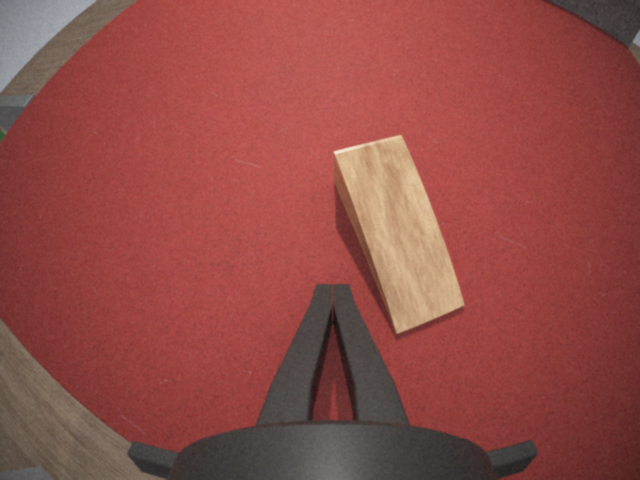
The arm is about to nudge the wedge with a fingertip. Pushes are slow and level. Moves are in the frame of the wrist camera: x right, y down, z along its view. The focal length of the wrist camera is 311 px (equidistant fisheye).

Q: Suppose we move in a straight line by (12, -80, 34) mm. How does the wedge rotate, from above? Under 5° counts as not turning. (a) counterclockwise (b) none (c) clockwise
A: c

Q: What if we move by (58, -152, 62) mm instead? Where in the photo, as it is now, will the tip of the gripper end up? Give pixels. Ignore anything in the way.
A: (399, 87)
